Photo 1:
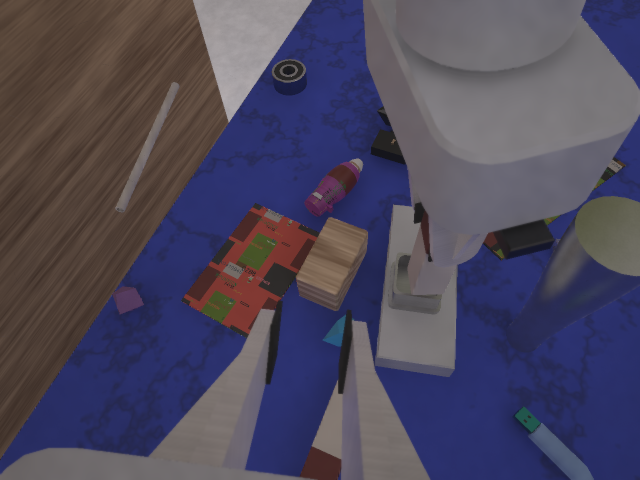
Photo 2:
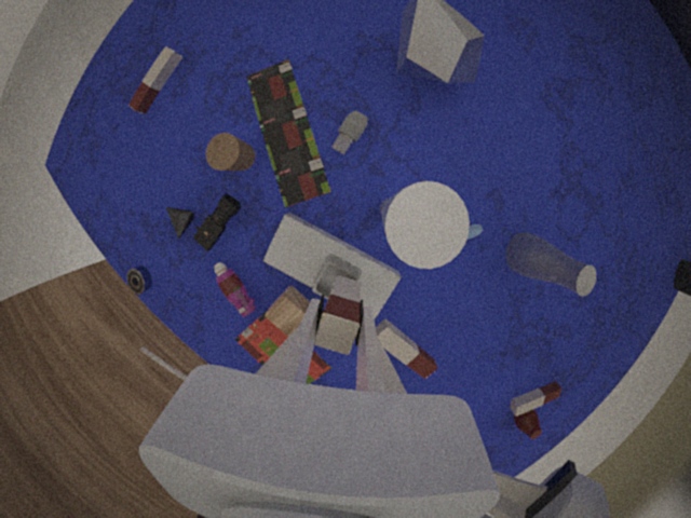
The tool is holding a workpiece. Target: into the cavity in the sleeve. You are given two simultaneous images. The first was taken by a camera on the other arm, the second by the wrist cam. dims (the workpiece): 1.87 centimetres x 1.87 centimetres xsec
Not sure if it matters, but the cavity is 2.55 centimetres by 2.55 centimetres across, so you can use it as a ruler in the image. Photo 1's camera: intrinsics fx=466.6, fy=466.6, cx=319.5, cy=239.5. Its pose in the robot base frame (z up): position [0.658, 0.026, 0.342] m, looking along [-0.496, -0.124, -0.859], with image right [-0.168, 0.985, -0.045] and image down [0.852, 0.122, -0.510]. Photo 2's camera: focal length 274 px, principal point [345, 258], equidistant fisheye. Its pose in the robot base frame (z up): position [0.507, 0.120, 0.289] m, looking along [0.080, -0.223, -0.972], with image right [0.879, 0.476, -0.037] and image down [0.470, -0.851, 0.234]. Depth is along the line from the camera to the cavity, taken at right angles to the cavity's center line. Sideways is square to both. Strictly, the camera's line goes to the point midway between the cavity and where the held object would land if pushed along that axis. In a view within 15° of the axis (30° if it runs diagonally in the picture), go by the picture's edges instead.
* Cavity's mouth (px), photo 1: [418, 275]
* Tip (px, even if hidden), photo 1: [425, 280]
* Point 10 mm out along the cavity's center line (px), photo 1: [421, 267]
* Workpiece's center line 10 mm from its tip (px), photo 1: [428, 272]
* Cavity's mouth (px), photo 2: [335, 284]
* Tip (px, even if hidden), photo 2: [345, 289]
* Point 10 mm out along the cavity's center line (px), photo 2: [334, 288]
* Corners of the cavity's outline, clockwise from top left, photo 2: [328, 262], [357, 278], [342, 304], [313, 290]
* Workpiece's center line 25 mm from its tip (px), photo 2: [343, 301]
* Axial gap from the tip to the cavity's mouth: 10 mm
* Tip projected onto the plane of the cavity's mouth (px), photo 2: [346, 285]
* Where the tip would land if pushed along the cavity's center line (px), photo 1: [422, 287]
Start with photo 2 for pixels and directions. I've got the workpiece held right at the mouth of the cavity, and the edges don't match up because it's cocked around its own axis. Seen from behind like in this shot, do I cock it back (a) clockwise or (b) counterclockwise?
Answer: a
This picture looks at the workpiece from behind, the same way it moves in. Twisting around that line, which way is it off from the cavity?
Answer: Counterclockwise.
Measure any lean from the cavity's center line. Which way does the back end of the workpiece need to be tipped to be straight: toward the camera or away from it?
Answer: The back end needs to be tipped away from the camera.
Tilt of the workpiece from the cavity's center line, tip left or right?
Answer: Right
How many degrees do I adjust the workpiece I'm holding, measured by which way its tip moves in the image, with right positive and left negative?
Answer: -1.9°
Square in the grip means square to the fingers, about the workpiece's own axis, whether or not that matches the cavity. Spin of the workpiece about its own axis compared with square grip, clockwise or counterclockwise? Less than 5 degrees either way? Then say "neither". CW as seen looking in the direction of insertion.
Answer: Clockwise
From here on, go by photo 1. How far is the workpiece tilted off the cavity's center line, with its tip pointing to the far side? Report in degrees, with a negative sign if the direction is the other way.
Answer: -2.9
